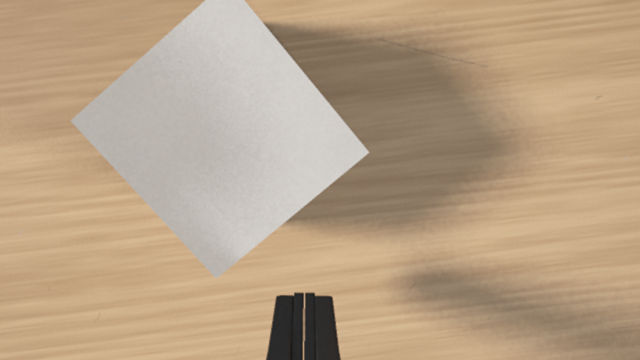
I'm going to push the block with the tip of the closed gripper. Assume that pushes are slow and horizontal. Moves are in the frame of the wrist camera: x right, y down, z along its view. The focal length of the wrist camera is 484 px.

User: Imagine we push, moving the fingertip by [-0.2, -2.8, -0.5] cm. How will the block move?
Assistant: It slides, and turns counterclockwise by about 15° (seen from above).
